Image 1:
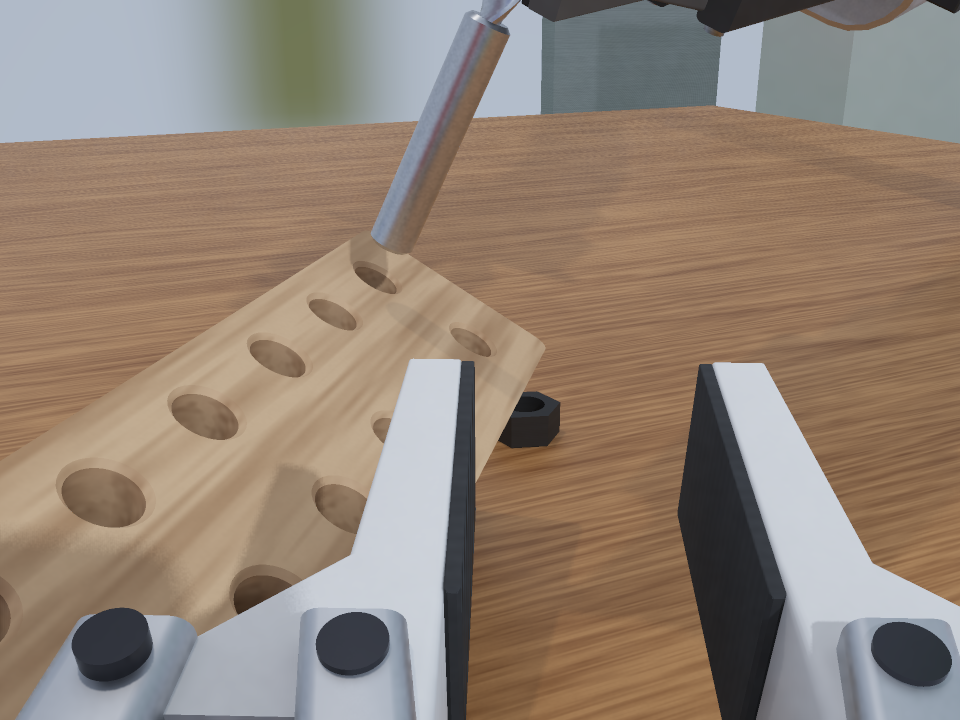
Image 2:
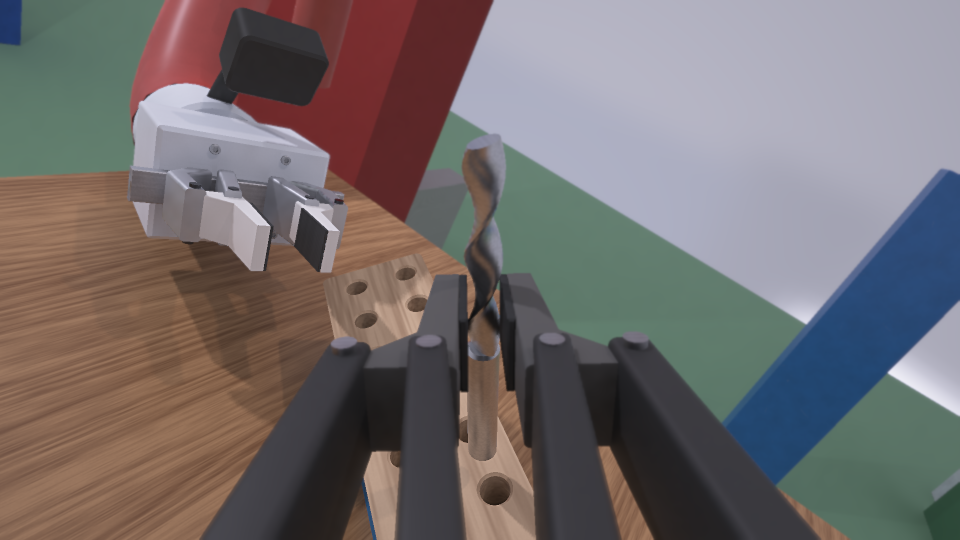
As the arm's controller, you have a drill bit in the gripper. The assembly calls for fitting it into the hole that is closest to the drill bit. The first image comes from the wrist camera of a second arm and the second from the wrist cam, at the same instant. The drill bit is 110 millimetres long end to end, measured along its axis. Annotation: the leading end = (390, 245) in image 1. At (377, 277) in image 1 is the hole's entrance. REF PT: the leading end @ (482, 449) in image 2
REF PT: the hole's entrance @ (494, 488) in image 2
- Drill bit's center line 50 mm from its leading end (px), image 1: (491, 15)
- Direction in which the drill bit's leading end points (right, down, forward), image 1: [-0.42, 0.82, 0.40]
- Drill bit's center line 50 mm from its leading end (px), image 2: (482, 344)
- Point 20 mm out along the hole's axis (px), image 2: (490, 455)
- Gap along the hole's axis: 11.3 mm
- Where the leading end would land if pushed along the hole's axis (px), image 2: (485, 468)
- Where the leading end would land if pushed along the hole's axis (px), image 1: (366, 288)
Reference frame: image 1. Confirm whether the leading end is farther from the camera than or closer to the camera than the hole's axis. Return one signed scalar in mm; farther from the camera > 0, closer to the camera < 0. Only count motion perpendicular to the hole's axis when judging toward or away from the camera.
-8.2
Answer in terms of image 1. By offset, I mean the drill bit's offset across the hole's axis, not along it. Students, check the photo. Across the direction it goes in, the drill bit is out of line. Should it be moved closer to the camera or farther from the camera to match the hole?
Farther
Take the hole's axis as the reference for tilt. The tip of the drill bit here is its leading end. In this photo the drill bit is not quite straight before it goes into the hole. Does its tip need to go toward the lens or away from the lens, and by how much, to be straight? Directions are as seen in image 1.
Away from the lens, 2°
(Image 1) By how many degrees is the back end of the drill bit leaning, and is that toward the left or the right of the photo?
5°, toward the left.
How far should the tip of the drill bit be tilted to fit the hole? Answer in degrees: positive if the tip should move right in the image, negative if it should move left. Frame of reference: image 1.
-5°
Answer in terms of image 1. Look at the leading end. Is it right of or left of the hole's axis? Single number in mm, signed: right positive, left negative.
-1.0
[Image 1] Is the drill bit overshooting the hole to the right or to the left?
left
